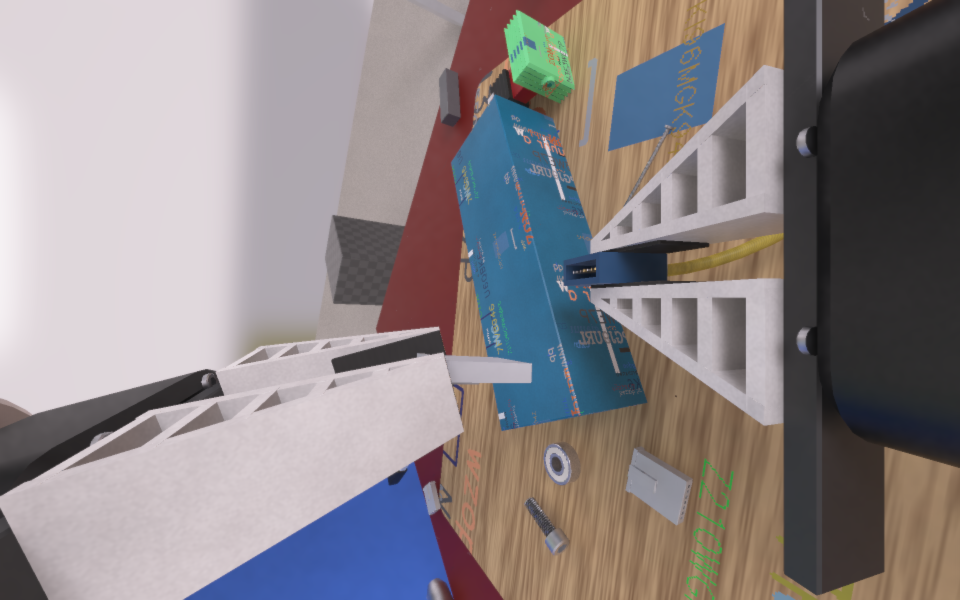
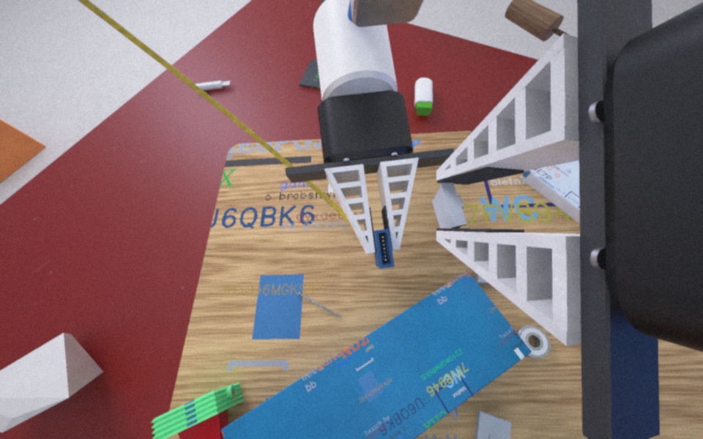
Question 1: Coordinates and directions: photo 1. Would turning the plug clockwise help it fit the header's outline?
Yes.
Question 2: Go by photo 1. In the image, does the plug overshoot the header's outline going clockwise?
No.
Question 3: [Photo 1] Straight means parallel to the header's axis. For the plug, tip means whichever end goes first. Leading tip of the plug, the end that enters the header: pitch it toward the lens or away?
Toward the lens
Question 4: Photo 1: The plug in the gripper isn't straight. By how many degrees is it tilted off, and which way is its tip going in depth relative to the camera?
12°, tip away from the camera
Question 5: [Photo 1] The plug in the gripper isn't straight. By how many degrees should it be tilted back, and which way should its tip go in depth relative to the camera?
12°, tip toward the camera
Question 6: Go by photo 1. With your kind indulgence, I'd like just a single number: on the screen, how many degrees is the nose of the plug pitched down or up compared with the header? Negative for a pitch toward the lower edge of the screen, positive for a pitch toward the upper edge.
-5°
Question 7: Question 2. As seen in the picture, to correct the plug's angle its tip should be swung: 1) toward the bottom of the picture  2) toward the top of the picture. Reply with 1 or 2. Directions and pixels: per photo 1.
2
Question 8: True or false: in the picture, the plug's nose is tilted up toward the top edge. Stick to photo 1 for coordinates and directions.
False
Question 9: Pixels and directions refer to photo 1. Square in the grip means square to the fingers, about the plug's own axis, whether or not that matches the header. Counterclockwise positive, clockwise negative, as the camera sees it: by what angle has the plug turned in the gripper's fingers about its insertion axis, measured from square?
13°
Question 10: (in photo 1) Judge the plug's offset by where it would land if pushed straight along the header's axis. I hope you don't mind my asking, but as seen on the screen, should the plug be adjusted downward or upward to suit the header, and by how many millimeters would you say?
Upward, 30.4 mm
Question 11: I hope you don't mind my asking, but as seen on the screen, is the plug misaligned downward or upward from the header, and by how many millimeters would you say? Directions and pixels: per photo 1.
Downward, 30.4 mm
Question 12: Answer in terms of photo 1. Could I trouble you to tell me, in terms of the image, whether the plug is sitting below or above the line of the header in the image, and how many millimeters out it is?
Below, 30.4 mm
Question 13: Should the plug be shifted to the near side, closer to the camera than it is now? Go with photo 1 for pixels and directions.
No
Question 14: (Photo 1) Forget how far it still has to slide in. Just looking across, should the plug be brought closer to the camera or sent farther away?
farther away
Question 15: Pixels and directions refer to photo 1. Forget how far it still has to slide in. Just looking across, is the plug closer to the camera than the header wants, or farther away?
closer
